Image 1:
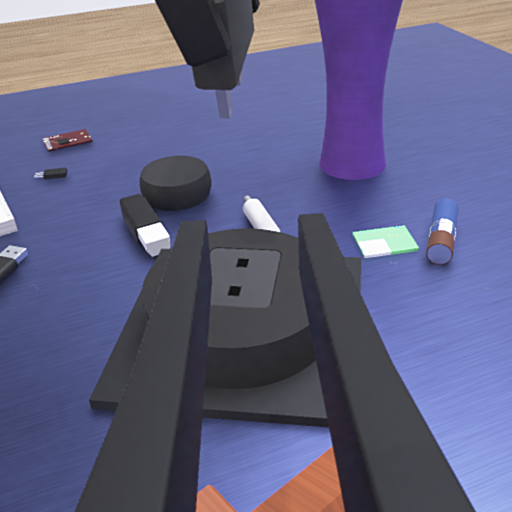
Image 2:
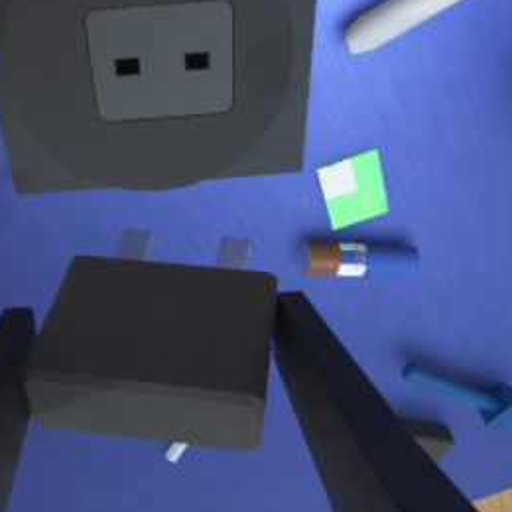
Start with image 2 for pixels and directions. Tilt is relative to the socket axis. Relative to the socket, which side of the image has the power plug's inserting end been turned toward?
Right
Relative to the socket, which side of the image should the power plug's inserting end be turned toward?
Left
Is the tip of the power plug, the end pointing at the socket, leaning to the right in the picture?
Yes
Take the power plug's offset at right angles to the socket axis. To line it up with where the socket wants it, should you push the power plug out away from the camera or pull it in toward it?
Pull in
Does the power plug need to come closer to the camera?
Yes.
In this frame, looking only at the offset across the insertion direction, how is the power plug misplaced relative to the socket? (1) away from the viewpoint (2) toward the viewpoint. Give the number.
1
